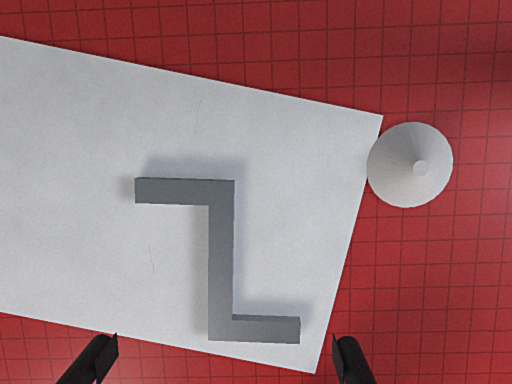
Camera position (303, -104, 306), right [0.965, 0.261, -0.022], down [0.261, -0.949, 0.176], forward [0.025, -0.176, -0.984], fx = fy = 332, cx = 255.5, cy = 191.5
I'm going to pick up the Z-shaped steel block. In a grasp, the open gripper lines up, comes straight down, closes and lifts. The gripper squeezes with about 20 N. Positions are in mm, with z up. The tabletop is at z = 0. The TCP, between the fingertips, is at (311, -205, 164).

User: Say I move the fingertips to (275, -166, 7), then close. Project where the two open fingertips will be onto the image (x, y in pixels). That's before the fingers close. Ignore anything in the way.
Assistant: (161, 190) and (271, 190)

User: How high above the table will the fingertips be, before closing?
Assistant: 7 mm

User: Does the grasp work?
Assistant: No.
